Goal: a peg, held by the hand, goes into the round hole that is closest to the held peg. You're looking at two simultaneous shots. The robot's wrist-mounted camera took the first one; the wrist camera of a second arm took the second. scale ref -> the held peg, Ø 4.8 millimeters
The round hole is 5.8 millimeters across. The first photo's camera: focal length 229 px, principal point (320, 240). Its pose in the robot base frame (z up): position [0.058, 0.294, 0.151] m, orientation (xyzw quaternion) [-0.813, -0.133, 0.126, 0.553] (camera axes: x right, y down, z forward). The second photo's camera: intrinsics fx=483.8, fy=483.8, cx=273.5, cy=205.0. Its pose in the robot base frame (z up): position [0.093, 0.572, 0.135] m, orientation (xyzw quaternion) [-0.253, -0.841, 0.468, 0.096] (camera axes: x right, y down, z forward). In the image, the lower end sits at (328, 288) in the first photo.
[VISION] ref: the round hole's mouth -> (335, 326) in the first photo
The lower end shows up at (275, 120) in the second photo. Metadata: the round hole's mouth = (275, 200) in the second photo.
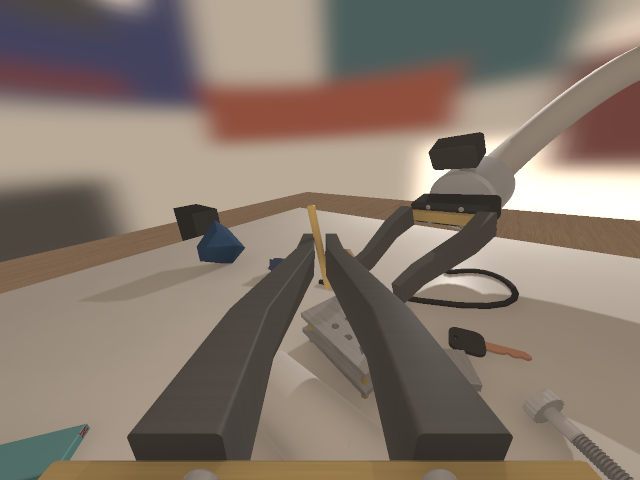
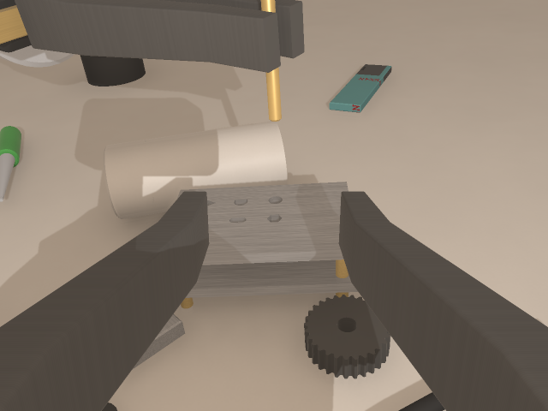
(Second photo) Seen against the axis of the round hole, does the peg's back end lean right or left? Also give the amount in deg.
right, 1 deg

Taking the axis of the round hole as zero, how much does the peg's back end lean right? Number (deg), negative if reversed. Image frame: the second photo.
1

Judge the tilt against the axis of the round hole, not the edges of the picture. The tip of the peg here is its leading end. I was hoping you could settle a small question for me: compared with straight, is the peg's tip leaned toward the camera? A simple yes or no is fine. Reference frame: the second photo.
Yes

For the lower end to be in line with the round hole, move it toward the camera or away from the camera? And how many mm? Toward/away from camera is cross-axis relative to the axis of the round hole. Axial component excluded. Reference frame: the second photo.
toward, 2.9 mm
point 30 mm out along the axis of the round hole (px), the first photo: (333, 292)
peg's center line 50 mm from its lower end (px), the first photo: (314, 222)
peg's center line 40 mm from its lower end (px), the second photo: (268, 6)
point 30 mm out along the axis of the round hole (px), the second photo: (269, 133)
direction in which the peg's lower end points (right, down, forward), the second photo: [0.06, 0.91, 0.41]
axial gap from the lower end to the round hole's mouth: 33.7 mm
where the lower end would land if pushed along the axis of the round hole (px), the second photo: (281, 195)
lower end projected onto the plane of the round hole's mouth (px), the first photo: (330, 326)

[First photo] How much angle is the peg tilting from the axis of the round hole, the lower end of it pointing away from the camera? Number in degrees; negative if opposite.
5

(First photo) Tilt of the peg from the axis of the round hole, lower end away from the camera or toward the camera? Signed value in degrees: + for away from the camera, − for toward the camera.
5
